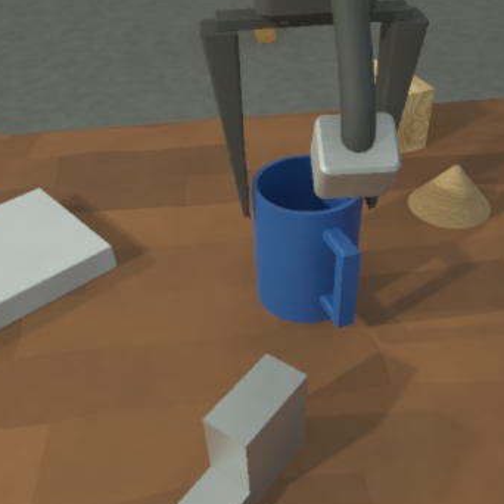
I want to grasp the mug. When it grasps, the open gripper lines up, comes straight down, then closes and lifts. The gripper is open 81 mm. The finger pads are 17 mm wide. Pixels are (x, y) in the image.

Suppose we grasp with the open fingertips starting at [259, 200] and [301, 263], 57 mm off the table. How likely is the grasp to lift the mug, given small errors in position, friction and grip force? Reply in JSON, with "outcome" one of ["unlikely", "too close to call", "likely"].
{"outcome": "too close to call"}
